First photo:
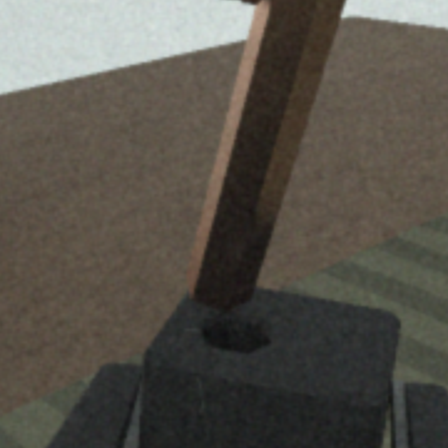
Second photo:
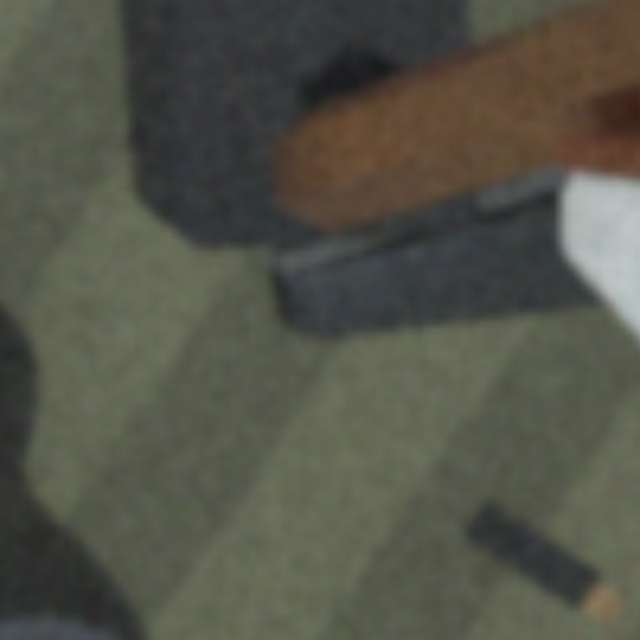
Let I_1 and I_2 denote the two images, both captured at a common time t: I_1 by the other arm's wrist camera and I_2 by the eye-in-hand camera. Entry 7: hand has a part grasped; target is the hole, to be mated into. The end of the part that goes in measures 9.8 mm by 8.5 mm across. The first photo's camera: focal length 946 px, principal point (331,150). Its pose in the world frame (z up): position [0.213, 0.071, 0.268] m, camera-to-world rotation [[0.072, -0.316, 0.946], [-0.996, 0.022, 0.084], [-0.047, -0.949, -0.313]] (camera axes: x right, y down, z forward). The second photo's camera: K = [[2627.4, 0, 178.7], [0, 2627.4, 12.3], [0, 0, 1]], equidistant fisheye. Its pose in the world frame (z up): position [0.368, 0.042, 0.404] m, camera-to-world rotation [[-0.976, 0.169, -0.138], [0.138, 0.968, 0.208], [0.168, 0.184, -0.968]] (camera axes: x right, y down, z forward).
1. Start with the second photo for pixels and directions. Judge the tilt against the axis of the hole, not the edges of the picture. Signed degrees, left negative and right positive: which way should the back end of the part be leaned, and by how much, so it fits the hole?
-13°
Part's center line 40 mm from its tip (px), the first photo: (287,47)
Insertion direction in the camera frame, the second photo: [-0.14, -0.03, 0.99]
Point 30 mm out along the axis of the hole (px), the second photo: (450,141)
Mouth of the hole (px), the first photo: (236,331)
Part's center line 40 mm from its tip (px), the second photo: (566,83)
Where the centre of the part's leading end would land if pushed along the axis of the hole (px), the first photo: (216,312)
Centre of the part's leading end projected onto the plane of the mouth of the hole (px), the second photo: (311,167)
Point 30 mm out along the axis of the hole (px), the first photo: (255,123)
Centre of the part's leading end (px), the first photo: (217,290)
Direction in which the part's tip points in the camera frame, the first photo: [-0.27, 0.79, 0.55]
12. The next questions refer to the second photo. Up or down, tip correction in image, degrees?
Up 13°
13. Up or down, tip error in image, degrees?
Down 13°
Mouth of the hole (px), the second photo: (358,111)
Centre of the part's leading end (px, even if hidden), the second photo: (319,171)
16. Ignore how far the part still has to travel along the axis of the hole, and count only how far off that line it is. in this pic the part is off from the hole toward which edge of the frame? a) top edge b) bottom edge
b
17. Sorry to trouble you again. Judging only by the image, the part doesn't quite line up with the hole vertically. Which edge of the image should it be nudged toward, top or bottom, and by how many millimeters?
Top, 4.4 mm
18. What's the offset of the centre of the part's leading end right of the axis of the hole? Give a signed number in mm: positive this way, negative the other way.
-3.8
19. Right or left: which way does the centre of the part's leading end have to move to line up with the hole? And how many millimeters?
Right, 3.8 mm
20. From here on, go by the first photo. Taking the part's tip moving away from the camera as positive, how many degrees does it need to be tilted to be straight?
-16°
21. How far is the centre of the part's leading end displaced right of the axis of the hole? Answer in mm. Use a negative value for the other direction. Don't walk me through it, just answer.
-3.1
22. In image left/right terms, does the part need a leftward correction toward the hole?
No
